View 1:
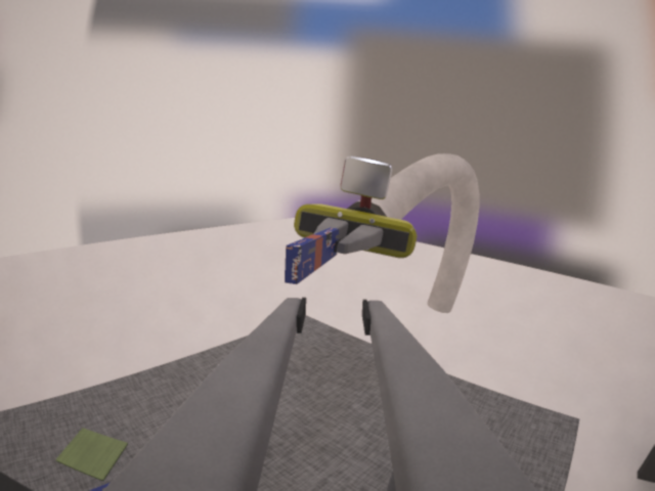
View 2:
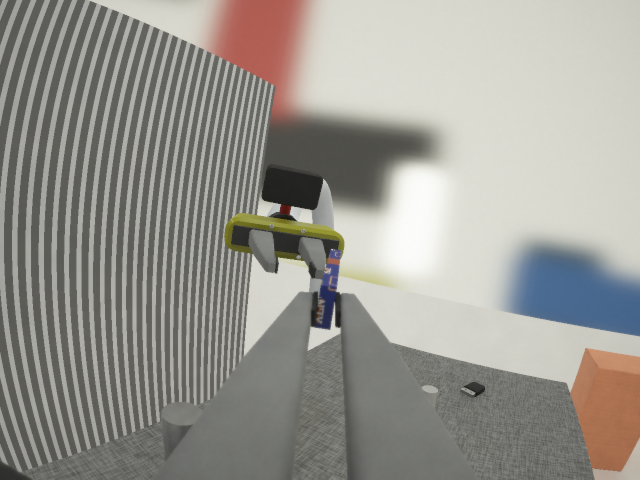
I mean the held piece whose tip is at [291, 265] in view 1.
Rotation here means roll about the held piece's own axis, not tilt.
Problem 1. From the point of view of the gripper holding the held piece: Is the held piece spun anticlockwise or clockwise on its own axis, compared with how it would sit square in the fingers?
Clockwise

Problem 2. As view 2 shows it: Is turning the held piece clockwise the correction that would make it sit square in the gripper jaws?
No

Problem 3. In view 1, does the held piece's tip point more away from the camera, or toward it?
Toward

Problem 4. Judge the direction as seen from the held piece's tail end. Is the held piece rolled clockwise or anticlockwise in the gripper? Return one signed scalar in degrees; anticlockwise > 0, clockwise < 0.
-6.1
